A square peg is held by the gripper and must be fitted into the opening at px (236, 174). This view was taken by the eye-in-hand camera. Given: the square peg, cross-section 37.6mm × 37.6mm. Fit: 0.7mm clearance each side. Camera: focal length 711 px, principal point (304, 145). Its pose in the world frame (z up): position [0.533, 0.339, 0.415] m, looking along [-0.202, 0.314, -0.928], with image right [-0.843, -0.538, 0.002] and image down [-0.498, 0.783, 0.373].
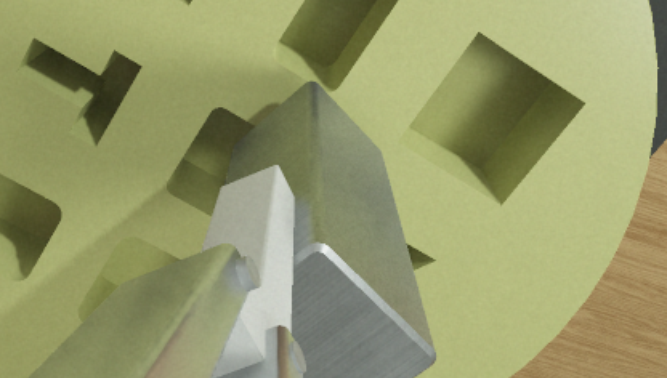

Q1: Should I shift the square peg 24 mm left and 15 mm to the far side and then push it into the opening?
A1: Not yet. Twist the square peg 15 deg counterclockwise, as seen from its rear end. Then make that move, and guide it straight in.

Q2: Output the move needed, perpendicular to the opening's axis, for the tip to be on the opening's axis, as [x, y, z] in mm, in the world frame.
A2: [14.7, 24.4, 0.0]

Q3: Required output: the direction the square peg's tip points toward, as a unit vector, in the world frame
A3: [0.00, 0.00, -1.00]

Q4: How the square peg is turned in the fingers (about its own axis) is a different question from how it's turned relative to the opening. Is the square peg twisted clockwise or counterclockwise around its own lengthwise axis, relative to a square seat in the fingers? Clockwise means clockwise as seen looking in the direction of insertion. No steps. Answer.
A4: counterclockwise

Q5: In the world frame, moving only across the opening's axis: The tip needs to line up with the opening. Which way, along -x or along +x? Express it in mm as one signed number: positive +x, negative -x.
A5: +15

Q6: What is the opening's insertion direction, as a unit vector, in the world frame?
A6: [0.00, 0.00, -1.00]
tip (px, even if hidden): (307, 151)
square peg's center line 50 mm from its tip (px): (309, 220)
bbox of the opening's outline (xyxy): [162, 103, 311, 240]
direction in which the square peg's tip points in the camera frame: [0.00, -0.37, 0.93]
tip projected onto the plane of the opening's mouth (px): (307, 141)
